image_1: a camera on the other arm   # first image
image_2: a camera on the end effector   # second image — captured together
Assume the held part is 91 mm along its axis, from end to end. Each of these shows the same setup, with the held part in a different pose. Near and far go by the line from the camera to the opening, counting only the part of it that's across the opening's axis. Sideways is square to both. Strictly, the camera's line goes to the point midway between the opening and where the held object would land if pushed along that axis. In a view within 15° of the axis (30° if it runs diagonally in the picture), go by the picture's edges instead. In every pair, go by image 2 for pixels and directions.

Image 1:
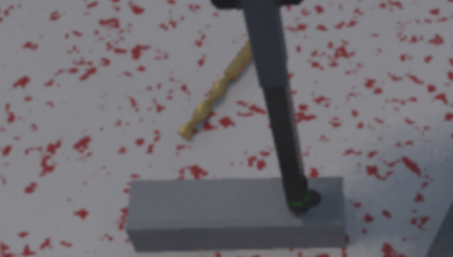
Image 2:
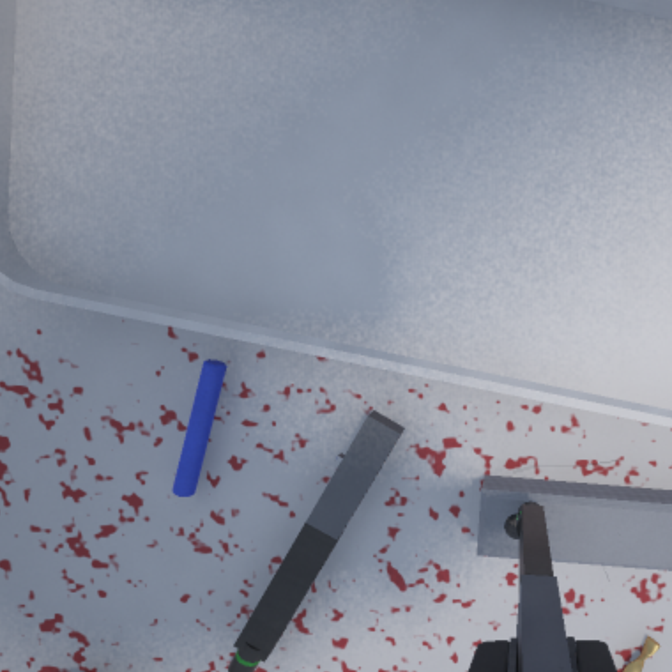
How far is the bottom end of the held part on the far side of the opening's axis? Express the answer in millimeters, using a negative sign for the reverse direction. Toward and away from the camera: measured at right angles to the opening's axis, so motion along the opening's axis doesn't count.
-4.8
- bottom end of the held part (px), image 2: (530, 514)
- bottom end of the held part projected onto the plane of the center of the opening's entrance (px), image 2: (530, 510)

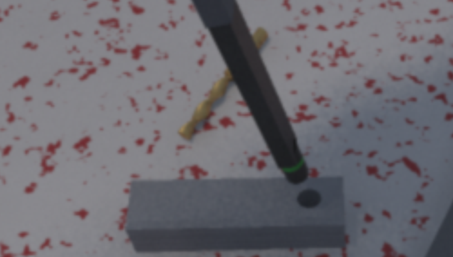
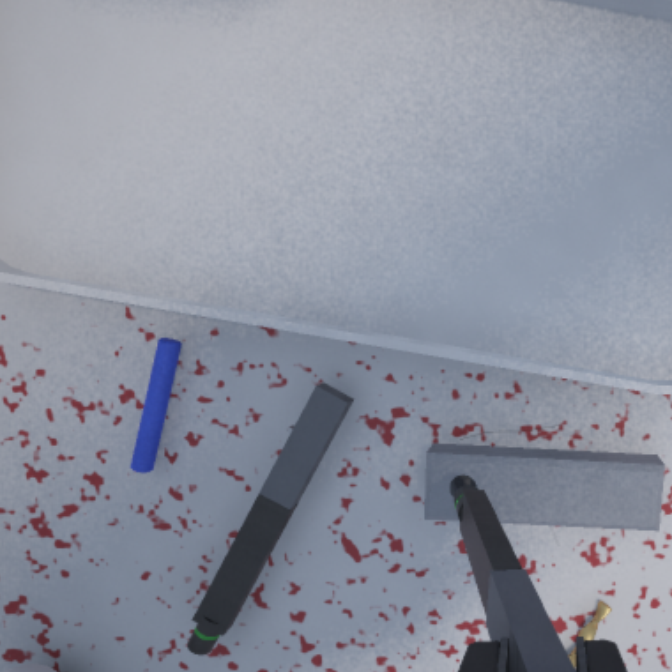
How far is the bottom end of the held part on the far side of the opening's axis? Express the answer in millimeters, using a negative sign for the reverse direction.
-2.0
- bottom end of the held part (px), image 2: (467, 498)
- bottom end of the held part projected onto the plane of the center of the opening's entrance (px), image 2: (472, 484)

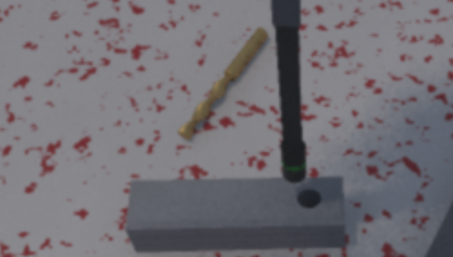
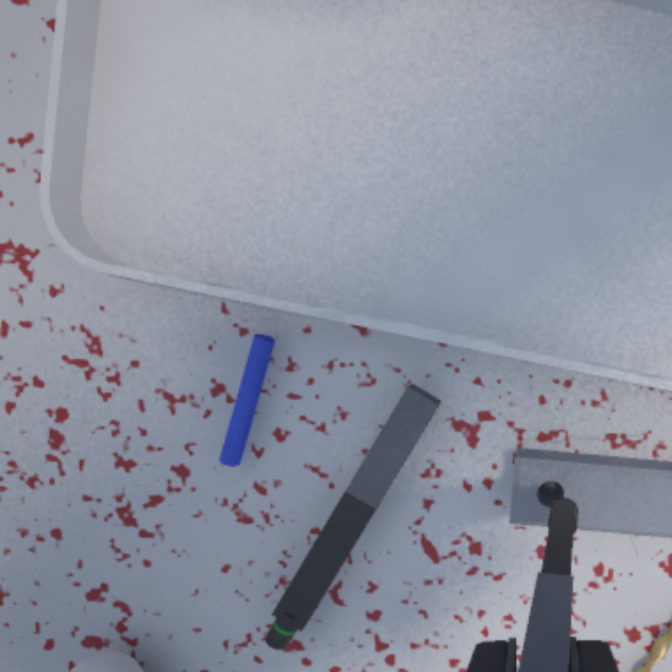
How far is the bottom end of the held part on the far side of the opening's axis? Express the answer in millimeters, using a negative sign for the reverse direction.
+1.6
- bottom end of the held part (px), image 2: (564, 510)
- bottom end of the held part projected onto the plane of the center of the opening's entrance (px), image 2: (563, 499)

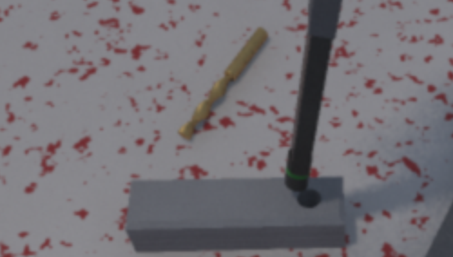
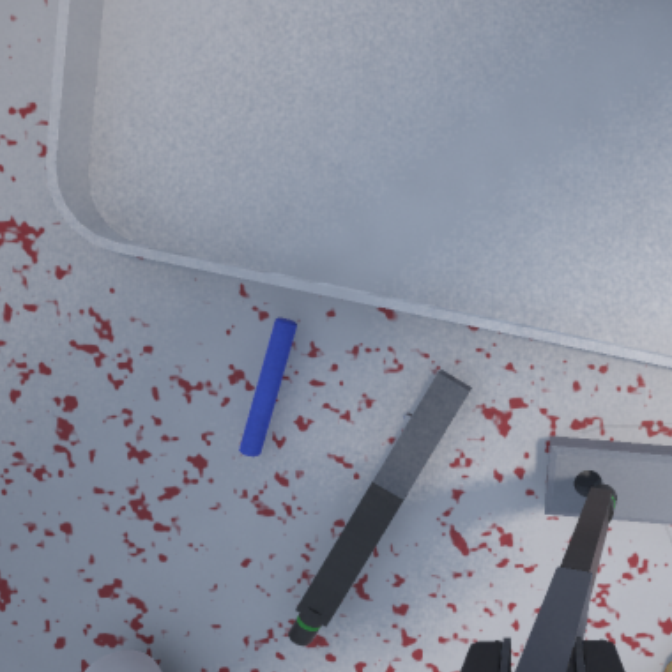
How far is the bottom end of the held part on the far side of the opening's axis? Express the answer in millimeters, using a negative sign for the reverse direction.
+2.8
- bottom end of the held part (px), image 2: (603, 496)
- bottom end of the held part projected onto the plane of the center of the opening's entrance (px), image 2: (601, 490)

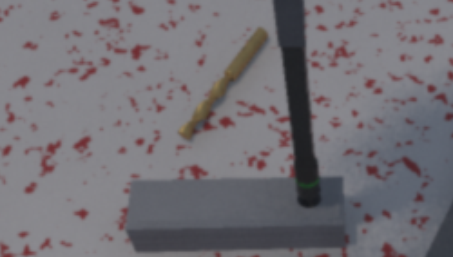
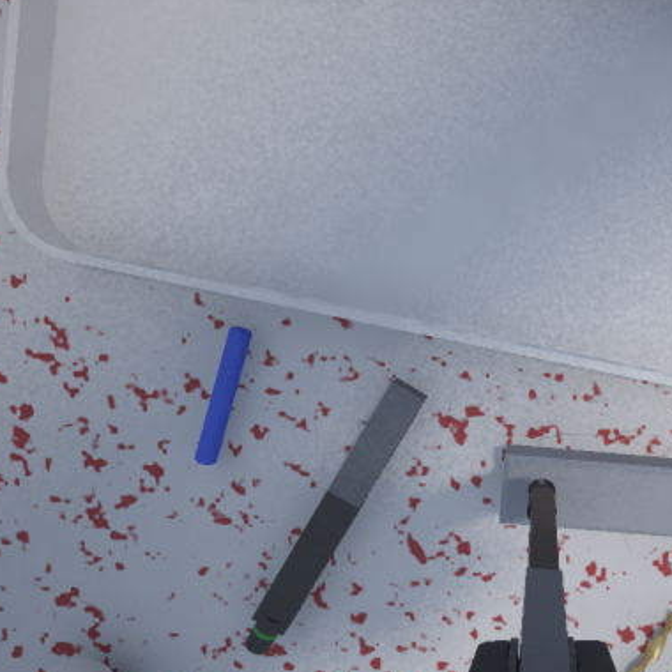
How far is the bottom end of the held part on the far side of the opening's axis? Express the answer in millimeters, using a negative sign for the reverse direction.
0.0
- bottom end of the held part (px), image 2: (541, 496)
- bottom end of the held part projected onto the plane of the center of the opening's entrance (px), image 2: (541, 492)
